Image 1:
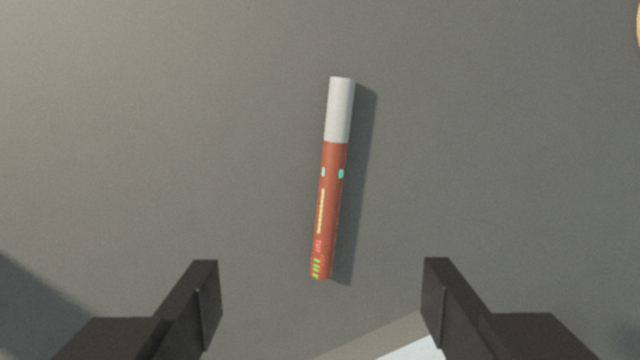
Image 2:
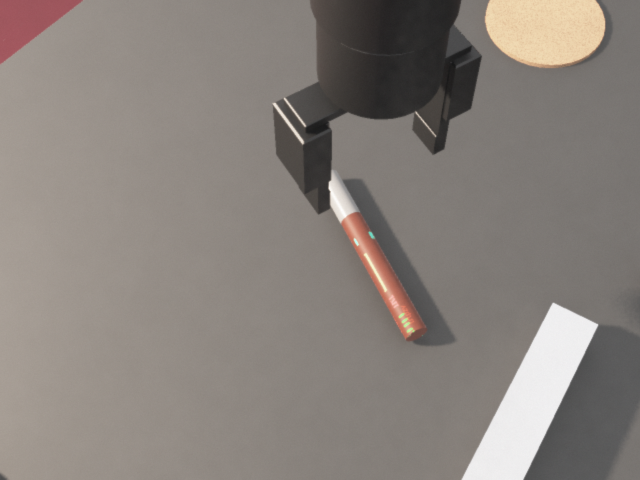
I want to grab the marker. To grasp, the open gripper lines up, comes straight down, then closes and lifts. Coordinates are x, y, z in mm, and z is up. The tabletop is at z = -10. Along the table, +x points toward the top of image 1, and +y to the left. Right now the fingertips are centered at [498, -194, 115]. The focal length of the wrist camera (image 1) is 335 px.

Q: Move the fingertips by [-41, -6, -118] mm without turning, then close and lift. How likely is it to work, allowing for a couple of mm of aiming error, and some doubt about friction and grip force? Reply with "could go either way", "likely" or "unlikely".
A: likely

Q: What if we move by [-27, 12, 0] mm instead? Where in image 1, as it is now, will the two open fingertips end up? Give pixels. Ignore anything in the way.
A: [195, 350] and [385, 348]

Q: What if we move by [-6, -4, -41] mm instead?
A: [253, 250] and [403, 248]
